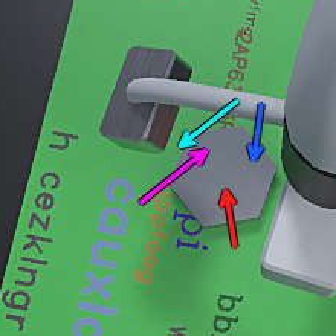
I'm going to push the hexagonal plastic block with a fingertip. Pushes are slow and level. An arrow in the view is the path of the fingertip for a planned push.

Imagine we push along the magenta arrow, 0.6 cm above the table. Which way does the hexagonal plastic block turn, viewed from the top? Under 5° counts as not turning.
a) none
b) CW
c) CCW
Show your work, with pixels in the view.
The push goes from [141, 202] to [205, 151].
In the view, it goes mostly right.
The center of mass is at [223, 177].
The push's line passes above the center of mass.
Pushing right, above the center of mass, turns it clockwise.
Answer: b
